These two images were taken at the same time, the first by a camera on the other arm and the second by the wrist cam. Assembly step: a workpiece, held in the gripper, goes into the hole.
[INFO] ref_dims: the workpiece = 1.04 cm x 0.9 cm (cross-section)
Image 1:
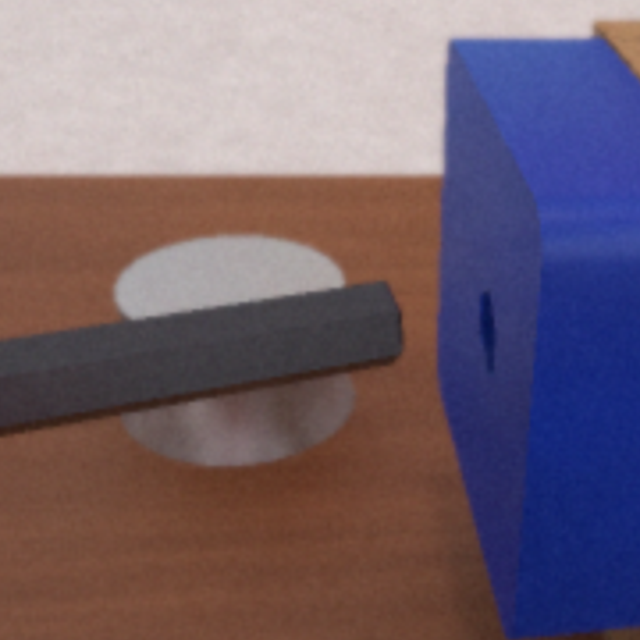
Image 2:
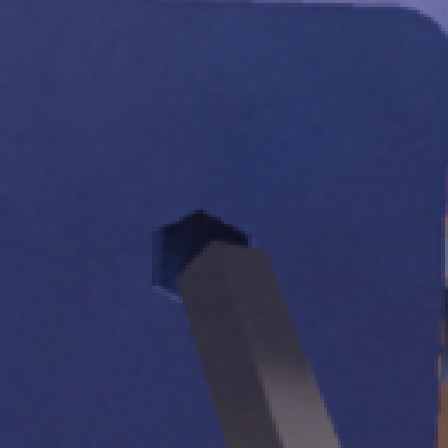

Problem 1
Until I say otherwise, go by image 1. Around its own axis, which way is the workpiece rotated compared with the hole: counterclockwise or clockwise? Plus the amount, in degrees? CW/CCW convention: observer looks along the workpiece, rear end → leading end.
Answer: counterclockwise, 14°
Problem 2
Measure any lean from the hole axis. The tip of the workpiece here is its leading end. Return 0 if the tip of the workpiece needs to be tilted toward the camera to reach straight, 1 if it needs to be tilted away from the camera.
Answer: 0
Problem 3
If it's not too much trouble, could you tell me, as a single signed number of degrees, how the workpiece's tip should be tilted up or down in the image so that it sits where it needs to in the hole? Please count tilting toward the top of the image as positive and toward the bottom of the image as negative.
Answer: -7°
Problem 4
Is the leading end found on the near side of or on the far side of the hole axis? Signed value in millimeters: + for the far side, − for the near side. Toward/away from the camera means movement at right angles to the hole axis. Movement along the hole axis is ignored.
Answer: -5.0
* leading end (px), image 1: [391, 322]
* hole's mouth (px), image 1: [487, 332]
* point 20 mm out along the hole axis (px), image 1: [324, 340]
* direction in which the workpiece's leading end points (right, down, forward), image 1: [0.90, -0.17, 0.39]
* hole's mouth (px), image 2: [202, 262]
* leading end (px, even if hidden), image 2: [227, 285]
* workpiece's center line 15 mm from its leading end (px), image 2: [254, 365]
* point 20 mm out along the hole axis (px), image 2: [186, 363]
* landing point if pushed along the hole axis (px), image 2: [235, 226]
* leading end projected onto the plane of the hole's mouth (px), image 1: [493, 317]
